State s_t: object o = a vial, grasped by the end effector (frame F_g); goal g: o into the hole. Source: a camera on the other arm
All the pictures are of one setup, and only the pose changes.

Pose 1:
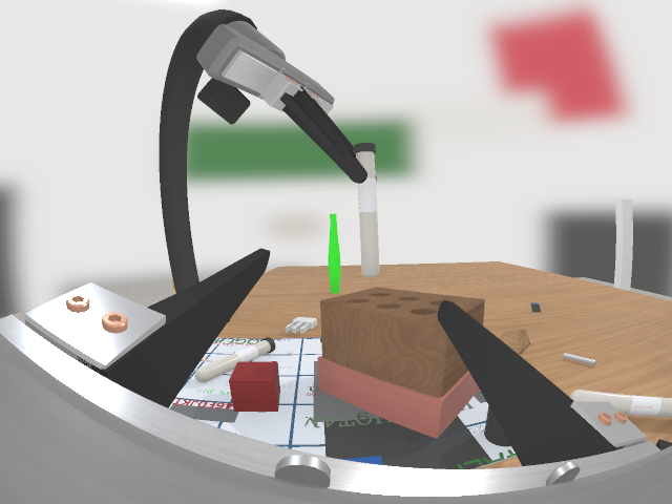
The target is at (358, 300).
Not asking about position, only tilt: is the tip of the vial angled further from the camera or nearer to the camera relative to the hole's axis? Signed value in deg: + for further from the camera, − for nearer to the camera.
3

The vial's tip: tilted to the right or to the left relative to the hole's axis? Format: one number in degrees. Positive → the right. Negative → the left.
1

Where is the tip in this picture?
(370, 278)

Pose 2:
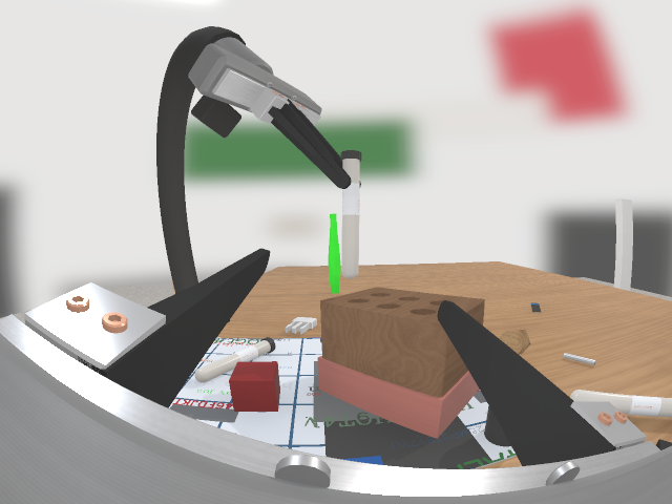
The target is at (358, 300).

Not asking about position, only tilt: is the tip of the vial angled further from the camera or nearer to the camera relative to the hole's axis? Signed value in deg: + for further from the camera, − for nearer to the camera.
-2

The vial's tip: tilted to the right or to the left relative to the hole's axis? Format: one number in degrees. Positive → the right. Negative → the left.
-2

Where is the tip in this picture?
(349, 278)

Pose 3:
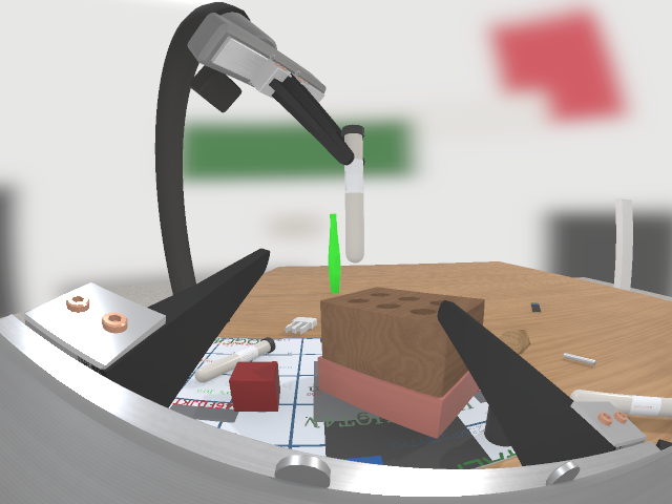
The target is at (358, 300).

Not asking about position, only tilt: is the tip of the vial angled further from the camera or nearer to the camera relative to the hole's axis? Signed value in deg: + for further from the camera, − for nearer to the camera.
-2

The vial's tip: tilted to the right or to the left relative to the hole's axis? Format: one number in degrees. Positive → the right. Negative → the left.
-1

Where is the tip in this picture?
(355, 262)

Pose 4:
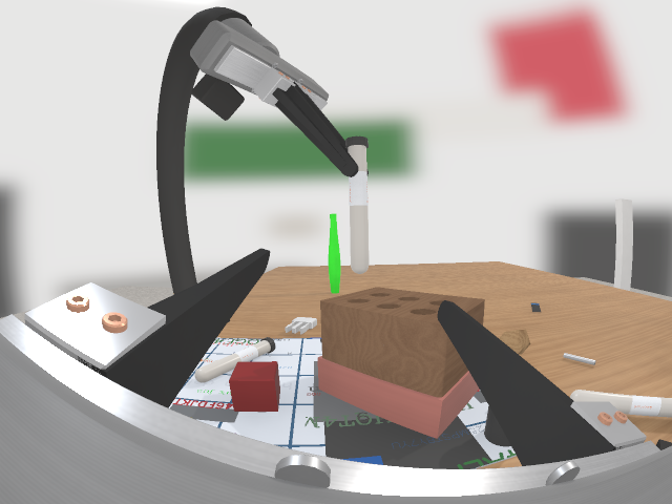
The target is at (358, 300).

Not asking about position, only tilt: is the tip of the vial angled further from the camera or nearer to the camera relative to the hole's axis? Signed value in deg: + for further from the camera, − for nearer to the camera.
0

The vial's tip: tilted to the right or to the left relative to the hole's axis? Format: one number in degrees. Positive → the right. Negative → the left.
0

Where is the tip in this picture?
(359, 273)

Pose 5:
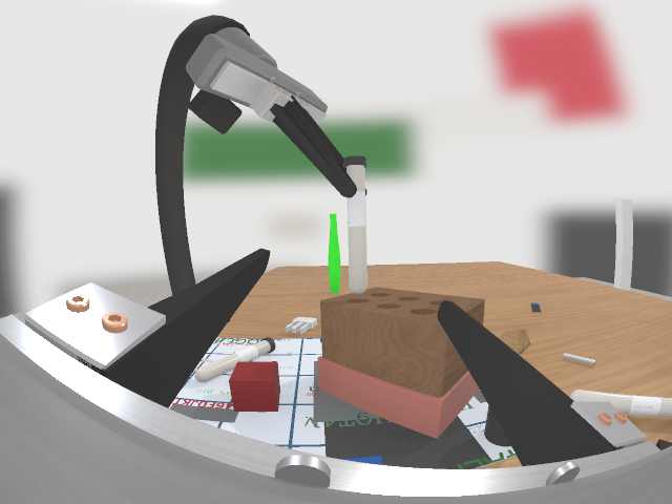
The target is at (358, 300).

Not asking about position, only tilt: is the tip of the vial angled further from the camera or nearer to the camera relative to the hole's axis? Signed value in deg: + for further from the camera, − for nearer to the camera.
0

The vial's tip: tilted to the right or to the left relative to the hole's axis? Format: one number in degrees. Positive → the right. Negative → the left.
0

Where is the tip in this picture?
(358, 293)

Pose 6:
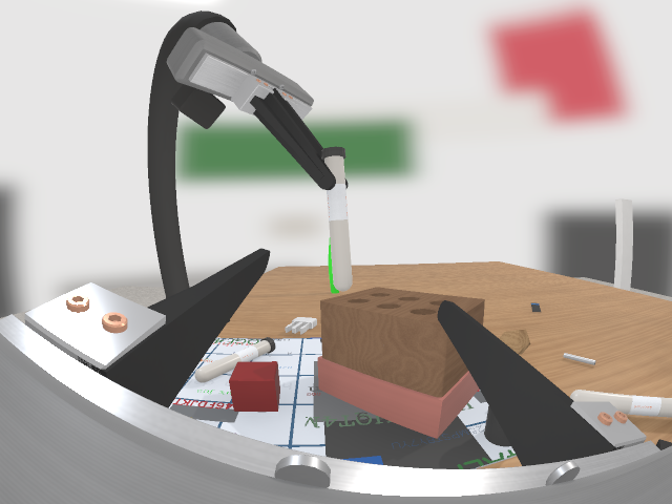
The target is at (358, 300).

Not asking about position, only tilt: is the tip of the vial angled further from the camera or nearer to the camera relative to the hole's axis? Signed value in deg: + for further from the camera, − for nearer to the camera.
0

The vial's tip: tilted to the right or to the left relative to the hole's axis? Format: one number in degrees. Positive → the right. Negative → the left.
3

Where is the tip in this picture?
(343, 290)

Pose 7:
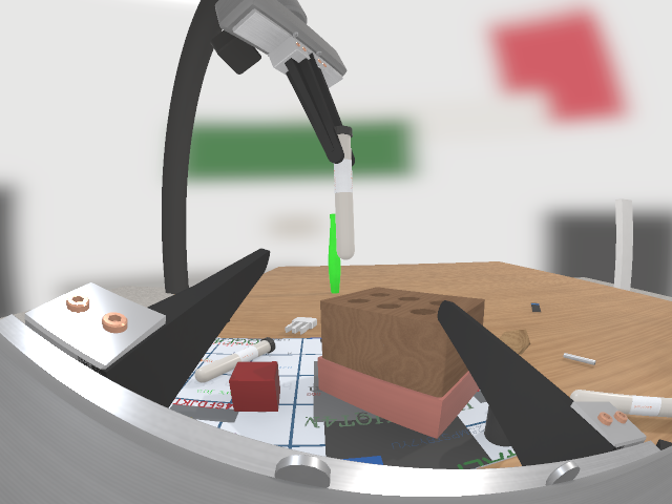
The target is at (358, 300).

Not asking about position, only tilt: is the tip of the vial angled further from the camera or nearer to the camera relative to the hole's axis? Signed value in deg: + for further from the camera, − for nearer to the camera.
0

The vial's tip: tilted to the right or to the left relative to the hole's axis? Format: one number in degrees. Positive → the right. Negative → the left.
1

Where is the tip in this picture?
(346, 259)

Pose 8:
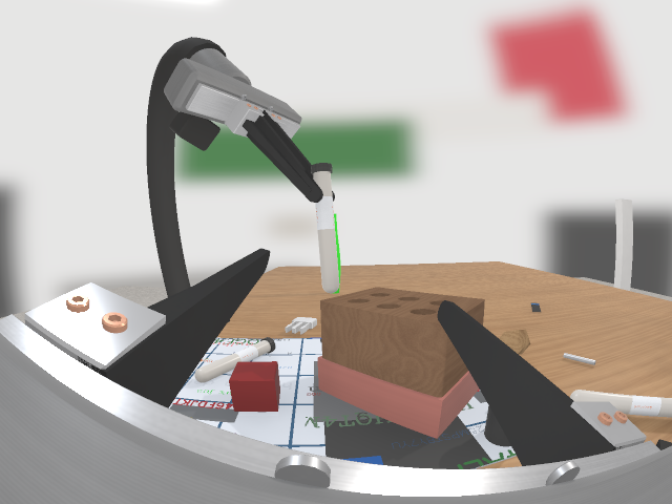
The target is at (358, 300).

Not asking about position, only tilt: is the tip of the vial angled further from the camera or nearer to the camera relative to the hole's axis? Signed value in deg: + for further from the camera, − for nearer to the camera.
-2

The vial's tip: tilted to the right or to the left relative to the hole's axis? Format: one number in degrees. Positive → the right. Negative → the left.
3

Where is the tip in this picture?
(331, 293)
